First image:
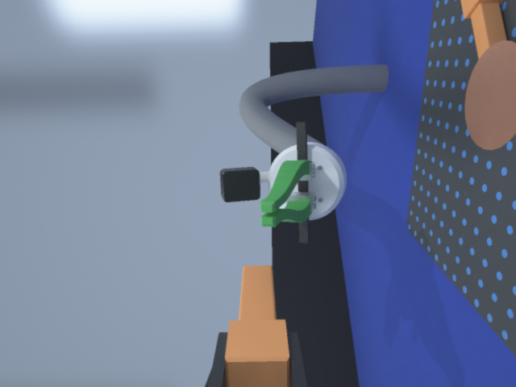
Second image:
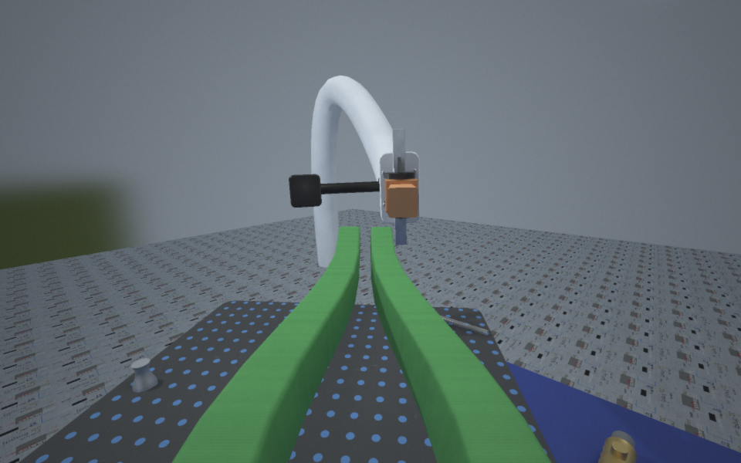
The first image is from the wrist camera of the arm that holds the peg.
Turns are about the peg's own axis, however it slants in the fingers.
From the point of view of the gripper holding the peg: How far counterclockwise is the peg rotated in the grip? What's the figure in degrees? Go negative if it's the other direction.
+1

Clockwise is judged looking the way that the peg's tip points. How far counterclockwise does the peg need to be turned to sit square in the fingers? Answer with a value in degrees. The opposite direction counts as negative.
-1
